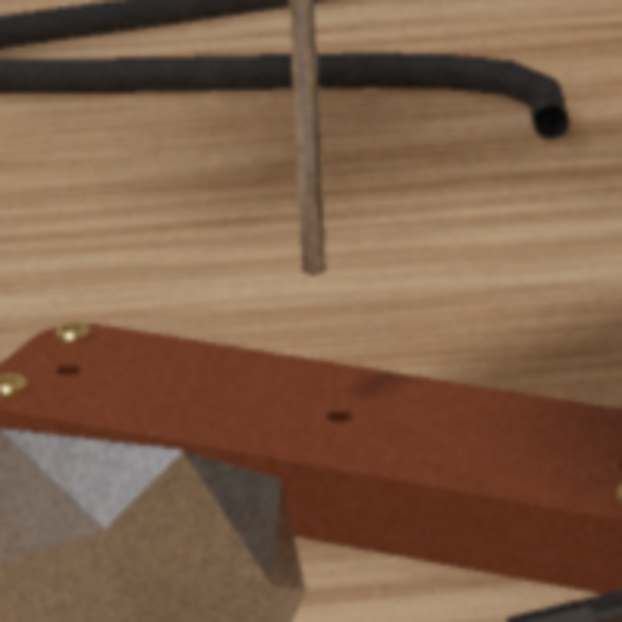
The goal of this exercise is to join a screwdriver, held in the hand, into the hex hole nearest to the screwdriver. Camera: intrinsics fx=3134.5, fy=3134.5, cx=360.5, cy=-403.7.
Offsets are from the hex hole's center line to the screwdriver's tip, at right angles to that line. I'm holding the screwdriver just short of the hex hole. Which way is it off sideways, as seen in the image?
Left.
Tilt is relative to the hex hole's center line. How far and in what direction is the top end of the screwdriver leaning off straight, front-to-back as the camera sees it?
2.4° toward the camera
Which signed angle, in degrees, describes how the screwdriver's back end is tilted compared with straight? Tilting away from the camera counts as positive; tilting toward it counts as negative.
-2.4°
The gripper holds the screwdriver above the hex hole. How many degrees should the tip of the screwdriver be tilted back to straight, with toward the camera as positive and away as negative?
+2.4°
